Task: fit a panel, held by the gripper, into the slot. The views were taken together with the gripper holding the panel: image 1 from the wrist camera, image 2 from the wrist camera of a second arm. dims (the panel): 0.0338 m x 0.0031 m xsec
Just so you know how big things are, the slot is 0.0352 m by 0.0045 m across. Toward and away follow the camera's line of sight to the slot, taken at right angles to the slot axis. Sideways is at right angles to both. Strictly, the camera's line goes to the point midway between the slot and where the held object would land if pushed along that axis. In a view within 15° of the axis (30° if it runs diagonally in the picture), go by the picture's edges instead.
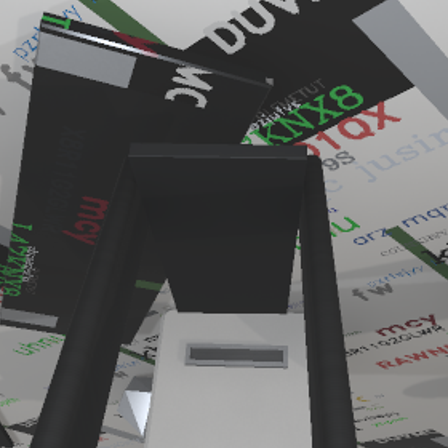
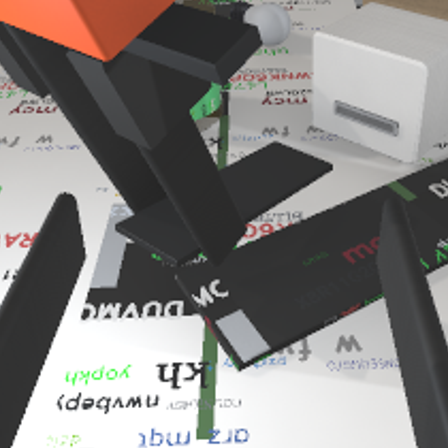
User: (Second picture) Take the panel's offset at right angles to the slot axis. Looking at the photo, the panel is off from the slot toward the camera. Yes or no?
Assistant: Yes
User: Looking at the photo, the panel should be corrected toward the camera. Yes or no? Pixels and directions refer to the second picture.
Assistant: No
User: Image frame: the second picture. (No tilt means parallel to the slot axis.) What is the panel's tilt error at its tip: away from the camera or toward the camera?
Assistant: The tip is off by 5° away from the camera.
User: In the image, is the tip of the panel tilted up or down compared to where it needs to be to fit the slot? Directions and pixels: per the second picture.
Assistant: down
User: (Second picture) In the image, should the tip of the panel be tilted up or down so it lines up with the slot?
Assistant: up
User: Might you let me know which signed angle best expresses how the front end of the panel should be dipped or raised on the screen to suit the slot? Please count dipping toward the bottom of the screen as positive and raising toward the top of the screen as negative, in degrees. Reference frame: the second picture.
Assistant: -5°
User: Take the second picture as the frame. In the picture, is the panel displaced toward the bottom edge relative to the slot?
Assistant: No
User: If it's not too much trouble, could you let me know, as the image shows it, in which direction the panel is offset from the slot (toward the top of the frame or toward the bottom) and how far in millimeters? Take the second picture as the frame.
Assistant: Toward the top of the frame, 4 mm
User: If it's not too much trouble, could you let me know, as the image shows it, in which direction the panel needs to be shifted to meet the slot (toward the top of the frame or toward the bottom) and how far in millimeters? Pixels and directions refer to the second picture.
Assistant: Toward the bottom of the frame, 4 mm
